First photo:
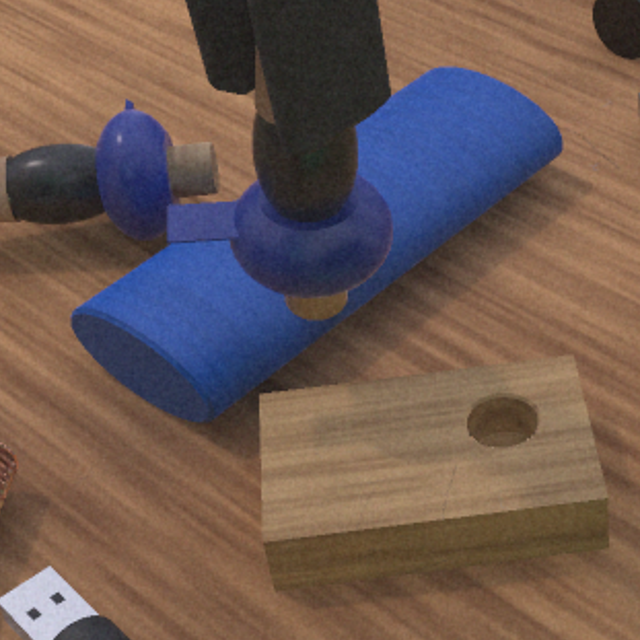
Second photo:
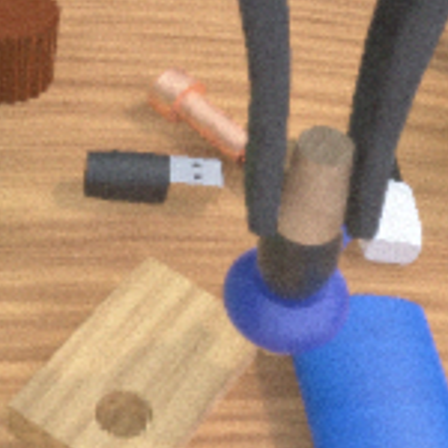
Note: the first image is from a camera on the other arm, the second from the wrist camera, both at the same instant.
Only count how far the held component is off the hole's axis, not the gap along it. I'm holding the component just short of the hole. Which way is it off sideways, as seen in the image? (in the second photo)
Right.
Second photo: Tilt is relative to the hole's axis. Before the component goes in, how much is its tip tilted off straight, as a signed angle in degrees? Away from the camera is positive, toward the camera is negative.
+3°
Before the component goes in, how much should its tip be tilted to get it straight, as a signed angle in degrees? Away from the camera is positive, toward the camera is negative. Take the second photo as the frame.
-3°
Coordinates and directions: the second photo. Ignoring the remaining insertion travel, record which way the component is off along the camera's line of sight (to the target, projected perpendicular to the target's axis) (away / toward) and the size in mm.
Away, 18.3 mm
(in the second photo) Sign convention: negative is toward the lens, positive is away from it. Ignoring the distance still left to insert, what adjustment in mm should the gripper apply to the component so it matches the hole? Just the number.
-18.3
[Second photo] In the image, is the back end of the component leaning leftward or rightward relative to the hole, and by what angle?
Leftward, 6°
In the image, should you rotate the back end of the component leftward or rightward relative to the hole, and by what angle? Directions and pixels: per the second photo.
Rightward, 6°
